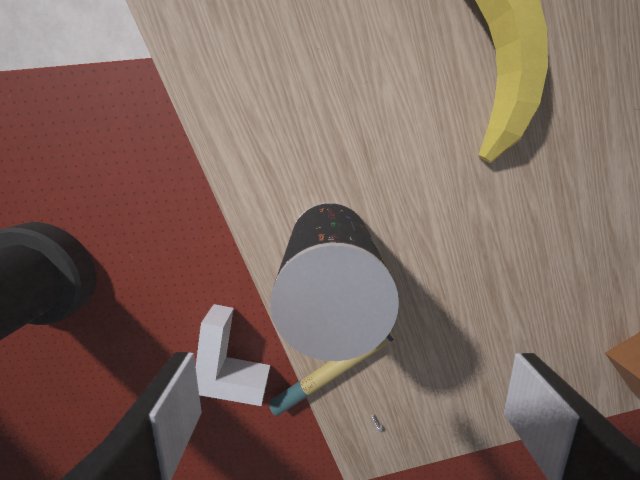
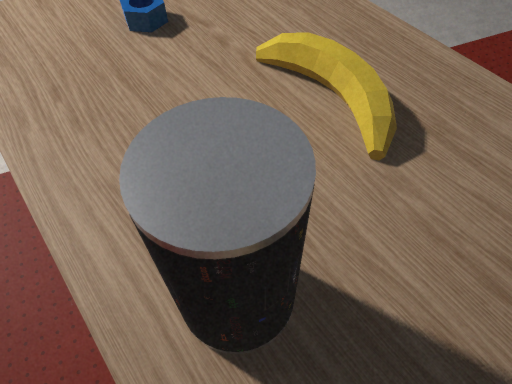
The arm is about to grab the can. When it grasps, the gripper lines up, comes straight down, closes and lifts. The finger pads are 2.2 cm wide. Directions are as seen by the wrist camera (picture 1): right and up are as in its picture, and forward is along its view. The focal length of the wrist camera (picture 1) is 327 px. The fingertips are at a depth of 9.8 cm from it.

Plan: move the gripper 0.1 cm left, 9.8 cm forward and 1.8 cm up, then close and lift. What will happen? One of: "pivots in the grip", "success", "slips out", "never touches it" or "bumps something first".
success
